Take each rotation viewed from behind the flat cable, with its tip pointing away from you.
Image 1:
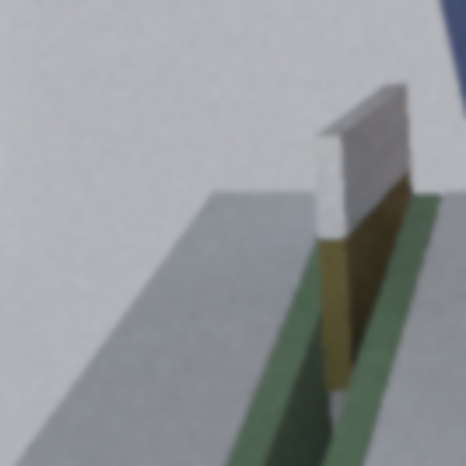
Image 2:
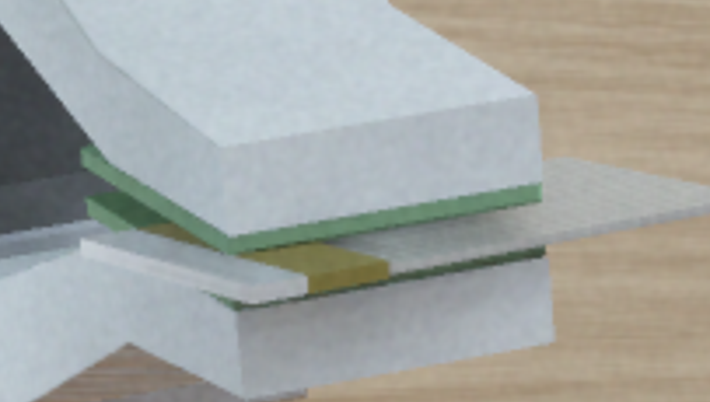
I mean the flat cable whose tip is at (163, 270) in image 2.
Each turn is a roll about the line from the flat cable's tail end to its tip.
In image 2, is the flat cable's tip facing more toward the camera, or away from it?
toward
